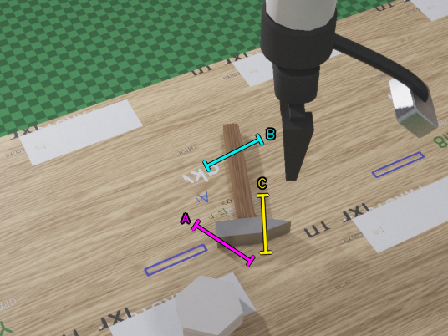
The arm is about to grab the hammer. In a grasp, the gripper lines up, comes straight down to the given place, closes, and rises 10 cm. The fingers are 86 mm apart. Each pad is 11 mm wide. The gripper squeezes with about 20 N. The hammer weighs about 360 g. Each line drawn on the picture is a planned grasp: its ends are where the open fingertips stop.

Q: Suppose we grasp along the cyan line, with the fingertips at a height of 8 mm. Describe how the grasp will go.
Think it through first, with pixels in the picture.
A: Open fingertips: (206, 166) and (259, 139)
Way in: clear.
The fingers overlap it by 10 mm from their tips.
Width at the pads: 29 mm
Once gripped, the pads press on it about 25° from head-on.
Weight: about 360 g
Center of mass: (245, 225), 125 mm horizontally from the middle of where it's gripped
That's more twist than the pads can resist.
Answer: It swings in the fingers, since they grip too far from its center of mass.
